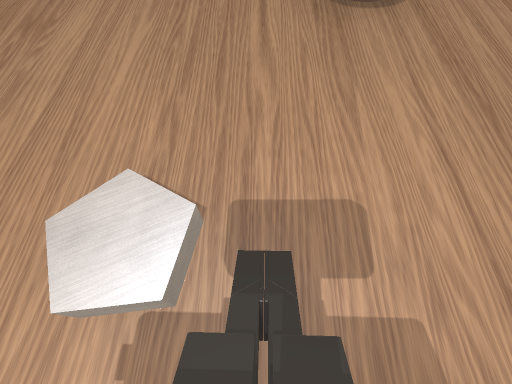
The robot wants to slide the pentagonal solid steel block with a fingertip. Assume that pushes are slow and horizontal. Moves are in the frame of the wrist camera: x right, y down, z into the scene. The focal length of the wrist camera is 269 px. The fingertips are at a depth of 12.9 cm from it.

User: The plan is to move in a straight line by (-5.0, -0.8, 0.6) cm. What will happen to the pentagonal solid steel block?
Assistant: It slides along with almost no turn.
